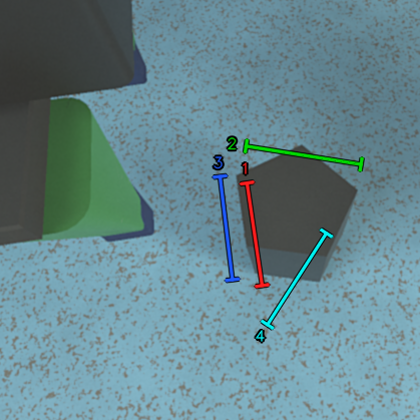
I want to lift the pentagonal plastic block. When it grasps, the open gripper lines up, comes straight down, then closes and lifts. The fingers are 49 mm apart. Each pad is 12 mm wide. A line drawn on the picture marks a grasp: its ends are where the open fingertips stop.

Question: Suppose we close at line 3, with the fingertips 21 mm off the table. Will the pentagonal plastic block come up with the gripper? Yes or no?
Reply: No
